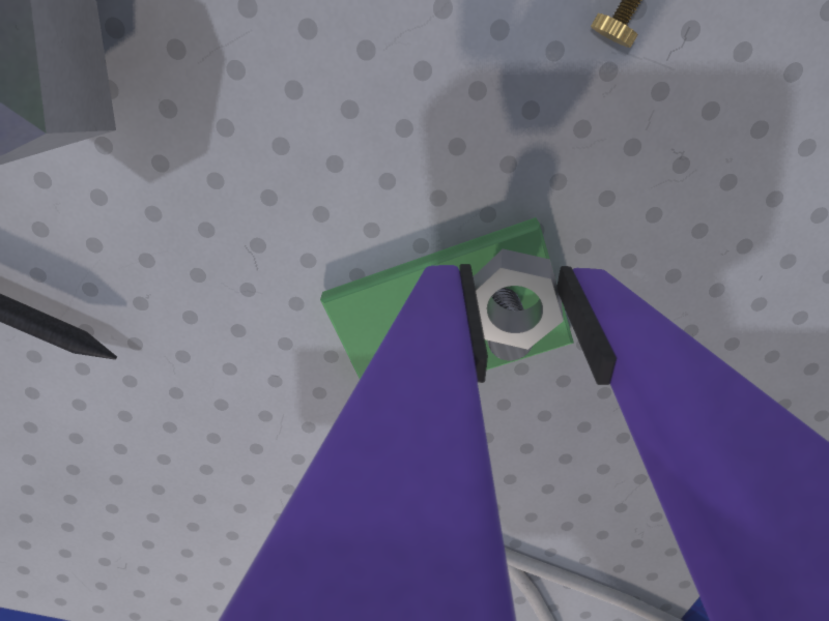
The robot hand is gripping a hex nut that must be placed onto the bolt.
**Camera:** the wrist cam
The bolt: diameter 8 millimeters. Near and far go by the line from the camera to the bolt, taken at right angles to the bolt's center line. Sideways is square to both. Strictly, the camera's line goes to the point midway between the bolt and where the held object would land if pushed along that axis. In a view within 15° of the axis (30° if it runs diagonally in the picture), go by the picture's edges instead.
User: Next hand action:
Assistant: Tilt the hex nut's tail end 11° right, pivoting on its leading end. Move the hex nut 3 mm left and 10 mm to the far side. Then guide it straight on.
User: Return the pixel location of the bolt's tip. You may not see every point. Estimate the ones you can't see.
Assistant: (511, 342)
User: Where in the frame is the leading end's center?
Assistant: (515, 288)
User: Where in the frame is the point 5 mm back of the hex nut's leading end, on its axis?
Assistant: (515, 304)
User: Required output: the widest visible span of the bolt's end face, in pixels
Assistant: 45
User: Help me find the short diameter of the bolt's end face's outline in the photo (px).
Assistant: 38
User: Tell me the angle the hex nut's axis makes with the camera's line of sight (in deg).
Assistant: 29
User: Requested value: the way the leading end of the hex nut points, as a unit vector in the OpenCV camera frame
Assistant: [0.17, -0.51, 0.84]
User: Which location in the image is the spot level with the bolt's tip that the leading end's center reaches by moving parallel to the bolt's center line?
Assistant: (514, 284)
